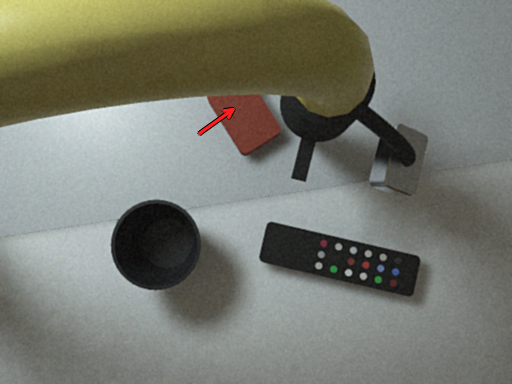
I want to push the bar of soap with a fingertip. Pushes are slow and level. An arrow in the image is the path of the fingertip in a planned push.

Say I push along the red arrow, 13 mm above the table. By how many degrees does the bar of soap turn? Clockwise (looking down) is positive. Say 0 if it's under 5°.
24
